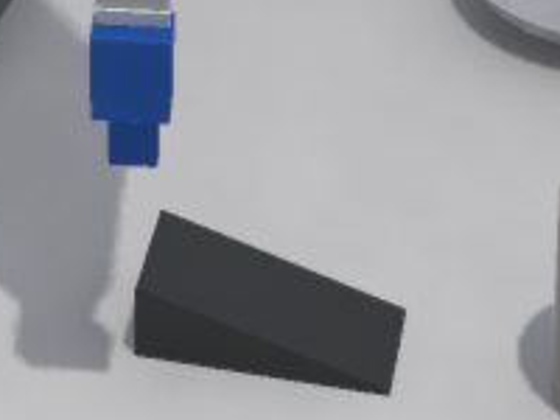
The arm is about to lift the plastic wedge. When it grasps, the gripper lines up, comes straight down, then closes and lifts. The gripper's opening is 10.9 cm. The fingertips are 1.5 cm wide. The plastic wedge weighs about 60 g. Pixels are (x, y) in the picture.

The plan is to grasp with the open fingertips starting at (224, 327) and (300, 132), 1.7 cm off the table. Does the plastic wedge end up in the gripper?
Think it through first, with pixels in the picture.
Way in: a finger hits the plastic wedge at (203, 309).
Answer: No.
